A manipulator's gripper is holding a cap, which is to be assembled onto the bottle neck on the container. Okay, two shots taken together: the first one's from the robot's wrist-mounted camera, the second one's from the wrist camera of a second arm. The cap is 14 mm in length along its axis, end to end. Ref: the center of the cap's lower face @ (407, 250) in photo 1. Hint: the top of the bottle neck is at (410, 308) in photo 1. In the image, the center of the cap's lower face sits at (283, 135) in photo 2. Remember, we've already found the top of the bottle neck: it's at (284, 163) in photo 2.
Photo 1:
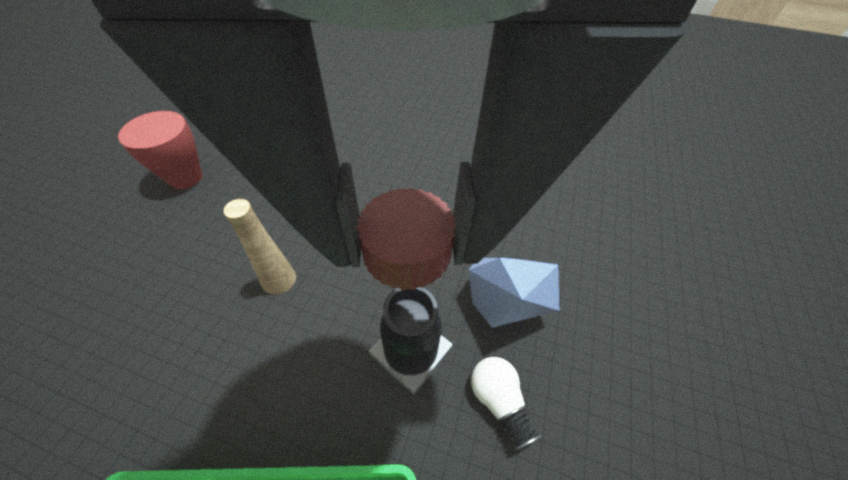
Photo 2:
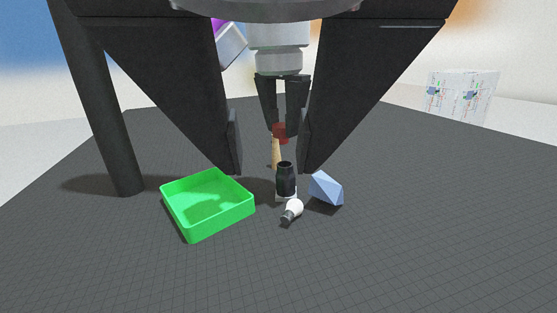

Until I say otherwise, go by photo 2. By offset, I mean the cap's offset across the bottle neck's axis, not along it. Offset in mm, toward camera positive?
-1.0 mm

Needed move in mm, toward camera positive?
1.0 mm

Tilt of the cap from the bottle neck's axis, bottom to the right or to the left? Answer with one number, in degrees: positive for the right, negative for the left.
0
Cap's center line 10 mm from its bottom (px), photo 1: (406, 232)
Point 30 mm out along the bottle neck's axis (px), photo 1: (410, 271)
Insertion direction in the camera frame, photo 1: [-0.02, 0.60, 0.80]
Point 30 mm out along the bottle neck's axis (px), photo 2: (284, 144)
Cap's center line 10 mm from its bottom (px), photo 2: (282, 128)
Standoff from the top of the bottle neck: 42.6 mm
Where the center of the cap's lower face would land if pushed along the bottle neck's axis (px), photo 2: (284, 163)
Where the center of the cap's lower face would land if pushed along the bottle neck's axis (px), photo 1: (408, 307)
